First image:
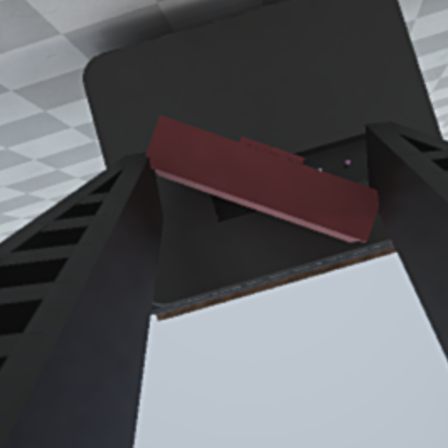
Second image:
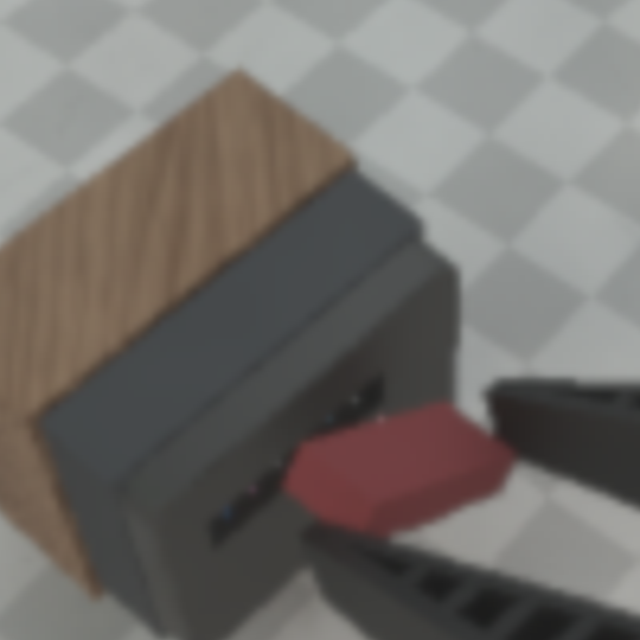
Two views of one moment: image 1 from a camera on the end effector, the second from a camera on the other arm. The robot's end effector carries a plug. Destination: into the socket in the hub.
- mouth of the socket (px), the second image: [299, 459]
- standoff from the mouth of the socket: 6 mm
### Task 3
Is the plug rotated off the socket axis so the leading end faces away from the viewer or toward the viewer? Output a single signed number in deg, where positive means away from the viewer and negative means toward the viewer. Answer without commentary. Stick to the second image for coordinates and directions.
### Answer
3
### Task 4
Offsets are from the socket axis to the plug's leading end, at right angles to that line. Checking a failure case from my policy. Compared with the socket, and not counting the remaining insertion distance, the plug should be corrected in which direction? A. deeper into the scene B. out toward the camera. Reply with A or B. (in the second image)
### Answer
B
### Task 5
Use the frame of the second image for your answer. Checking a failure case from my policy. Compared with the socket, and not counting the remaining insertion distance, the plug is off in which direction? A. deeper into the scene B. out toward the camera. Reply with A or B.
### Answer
A
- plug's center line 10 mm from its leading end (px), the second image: [412, 475]
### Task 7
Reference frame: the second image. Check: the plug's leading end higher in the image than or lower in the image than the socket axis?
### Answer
higher
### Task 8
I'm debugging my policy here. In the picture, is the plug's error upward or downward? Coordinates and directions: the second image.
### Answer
Upward
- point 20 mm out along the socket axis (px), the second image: [387, 533]
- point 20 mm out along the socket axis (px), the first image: [312, 154]
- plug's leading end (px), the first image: [261, 188]
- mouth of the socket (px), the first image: [306, 173]
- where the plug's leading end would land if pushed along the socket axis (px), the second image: [341, 418]
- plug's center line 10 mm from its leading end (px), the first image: [262, 182]
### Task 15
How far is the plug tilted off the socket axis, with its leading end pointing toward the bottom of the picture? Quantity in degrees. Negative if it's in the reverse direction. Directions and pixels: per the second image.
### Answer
1
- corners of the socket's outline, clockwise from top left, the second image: [207, 524], [383, 370], [385, 400], [213, 551]
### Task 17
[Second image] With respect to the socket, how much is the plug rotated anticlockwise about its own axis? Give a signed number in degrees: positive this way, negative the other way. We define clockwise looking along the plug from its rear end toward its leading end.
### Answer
-35
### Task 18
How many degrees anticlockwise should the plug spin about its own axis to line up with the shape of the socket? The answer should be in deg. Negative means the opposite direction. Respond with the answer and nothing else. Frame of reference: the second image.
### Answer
35
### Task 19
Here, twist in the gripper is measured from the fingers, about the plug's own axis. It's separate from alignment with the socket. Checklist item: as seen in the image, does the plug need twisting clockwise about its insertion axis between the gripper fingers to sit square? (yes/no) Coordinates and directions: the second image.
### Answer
No
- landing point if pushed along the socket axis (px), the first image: [262, 193]
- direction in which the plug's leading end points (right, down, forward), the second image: [-0.73, -0.56, 0.39]
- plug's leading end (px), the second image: [368, 440]
